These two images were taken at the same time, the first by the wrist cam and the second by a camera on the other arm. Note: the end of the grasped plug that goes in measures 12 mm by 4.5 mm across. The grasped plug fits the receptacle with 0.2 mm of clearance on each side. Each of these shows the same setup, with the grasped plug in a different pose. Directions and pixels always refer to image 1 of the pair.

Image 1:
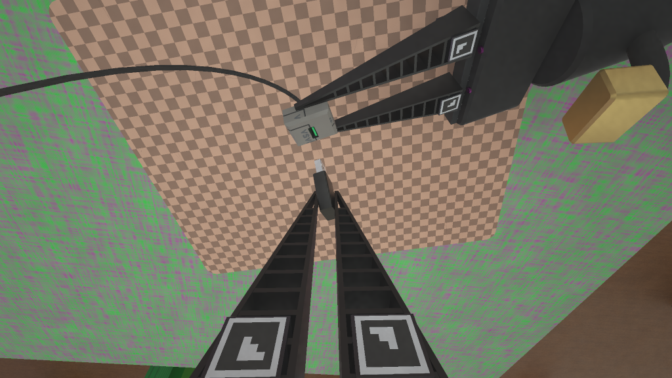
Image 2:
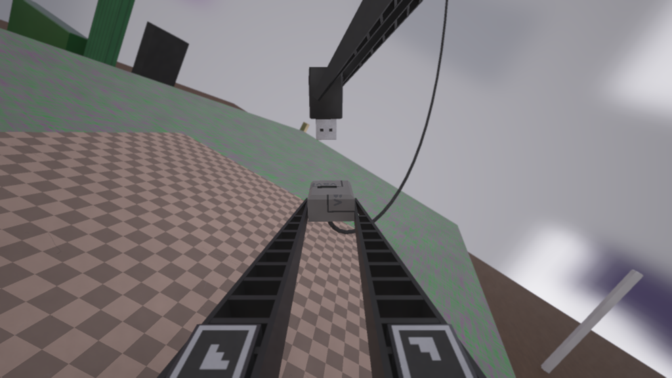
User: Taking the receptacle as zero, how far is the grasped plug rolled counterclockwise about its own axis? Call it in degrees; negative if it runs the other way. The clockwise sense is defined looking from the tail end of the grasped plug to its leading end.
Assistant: 0.0

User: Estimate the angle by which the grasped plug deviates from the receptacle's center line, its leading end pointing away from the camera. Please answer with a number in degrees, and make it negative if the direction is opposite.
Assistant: 0.0

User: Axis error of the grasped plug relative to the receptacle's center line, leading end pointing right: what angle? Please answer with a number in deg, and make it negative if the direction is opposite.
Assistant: 0.2

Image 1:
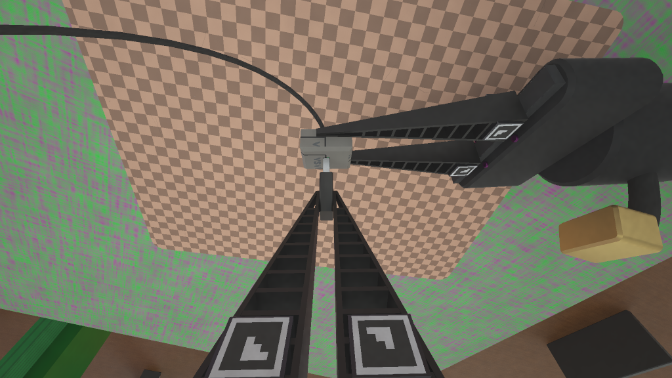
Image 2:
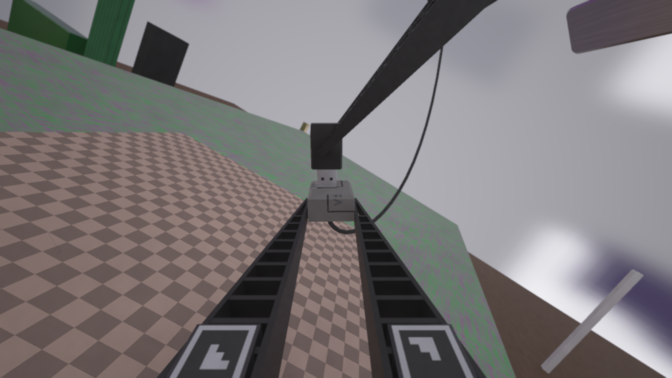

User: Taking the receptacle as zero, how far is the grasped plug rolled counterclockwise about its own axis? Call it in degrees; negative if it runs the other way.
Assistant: 0.0

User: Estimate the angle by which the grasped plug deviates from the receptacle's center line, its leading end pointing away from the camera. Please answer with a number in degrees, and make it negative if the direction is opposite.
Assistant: 0.0

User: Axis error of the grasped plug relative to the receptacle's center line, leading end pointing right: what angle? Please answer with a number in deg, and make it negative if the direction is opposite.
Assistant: 0.0

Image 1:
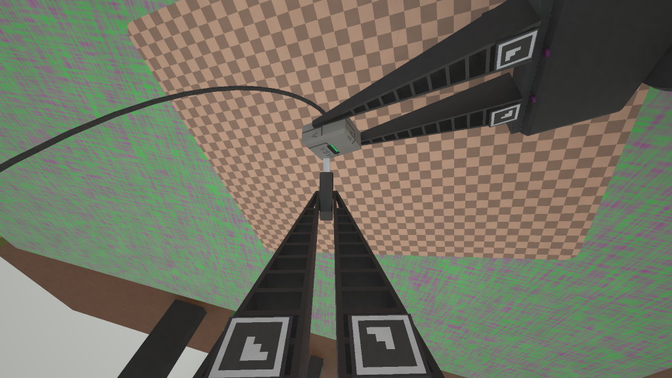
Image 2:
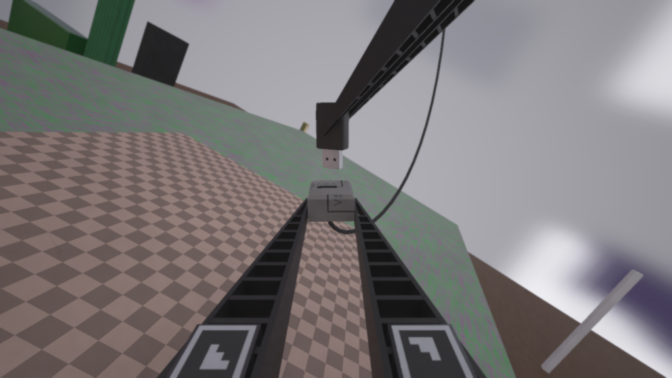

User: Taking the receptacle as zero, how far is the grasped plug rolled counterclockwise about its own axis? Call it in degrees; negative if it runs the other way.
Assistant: -28.1

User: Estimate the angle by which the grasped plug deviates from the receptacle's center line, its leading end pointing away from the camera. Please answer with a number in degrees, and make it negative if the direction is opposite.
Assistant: -0.2

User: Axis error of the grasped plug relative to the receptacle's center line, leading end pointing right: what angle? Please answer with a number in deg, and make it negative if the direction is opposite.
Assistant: 0.4

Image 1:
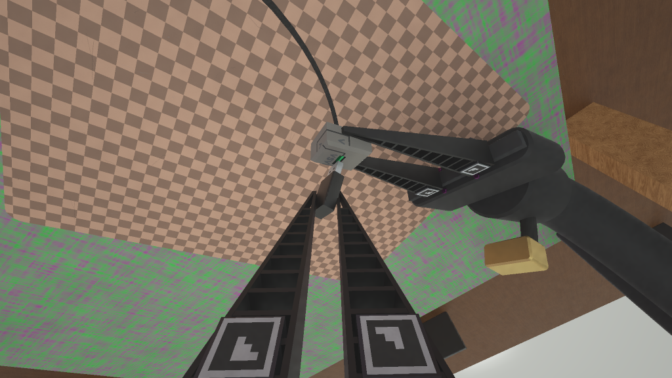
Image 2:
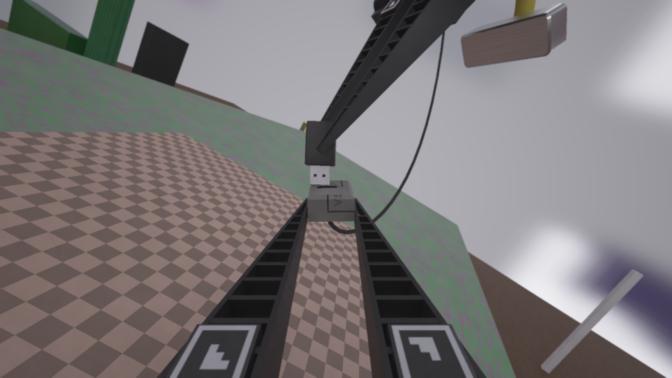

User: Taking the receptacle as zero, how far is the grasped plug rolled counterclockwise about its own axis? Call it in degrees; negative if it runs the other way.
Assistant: -4.1

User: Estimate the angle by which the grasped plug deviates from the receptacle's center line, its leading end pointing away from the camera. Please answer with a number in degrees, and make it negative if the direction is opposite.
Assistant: 11.0

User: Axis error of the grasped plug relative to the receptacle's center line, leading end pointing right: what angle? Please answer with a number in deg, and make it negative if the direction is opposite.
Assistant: 14.3

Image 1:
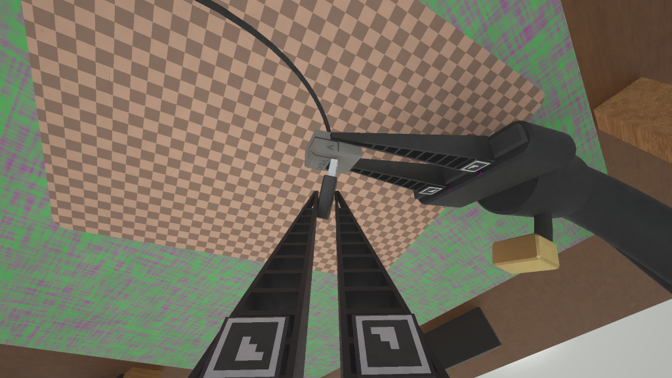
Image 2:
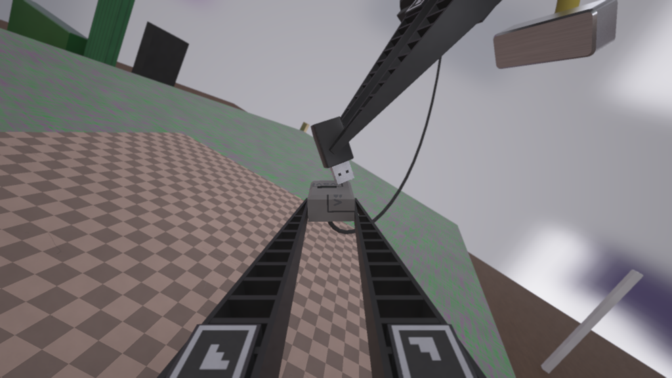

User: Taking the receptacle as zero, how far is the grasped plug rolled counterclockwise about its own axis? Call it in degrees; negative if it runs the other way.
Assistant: 19.7

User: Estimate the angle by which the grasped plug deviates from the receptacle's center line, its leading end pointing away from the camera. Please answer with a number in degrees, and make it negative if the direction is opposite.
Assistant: -15.1

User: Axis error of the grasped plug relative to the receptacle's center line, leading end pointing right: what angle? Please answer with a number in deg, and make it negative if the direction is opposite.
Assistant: 12.3
